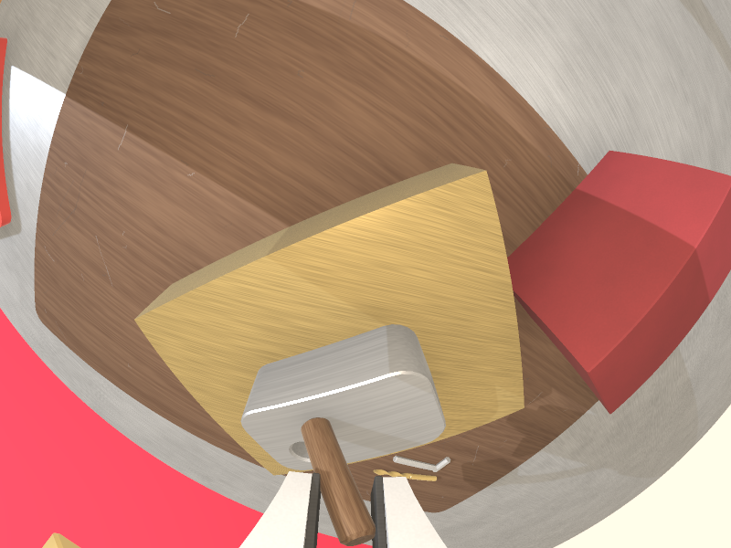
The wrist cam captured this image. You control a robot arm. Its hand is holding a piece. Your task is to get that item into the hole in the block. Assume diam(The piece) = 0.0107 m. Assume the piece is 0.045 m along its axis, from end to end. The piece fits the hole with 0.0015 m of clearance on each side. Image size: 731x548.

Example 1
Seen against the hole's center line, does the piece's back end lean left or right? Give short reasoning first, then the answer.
Tip at [314, 424]
30 mm back along its center line: [342, 497]
If it were straight, that would be at [307, 500]
The difference has a component of 34.4 px right
At about 3.47 px/mm, that's 34.4 / 3.47 = 9.9 mm
Its back end leans asin(9.9 / 30) = 19° that way, so its tip points left
Final answer: Right

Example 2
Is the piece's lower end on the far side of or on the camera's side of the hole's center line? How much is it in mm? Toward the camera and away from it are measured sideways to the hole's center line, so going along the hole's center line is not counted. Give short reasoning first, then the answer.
Tip at [314, 424], hole at [308, 452]
Gap along the axis ≈ 1.5 mm
Pushed straight in, it lands at [315, 421]
Its miss has a component of 31.1 px towards the camera
Scale that way ≈ 1.45 px/mm
Offset = 31.1 / 1.45 = 21.4 mm
Final answer: 21.4 mm to the camera's side

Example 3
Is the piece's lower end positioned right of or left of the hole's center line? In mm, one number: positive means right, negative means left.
+1.2

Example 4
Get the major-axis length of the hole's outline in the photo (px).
34

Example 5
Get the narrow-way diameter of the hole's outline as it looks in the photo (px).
17

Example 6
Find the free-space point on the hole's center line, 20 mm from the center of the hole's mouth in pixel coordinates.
[304, 494]

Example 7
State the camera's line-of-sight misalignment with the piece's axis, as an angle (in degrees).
53

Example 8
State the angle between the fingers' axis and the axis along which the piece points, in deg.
20
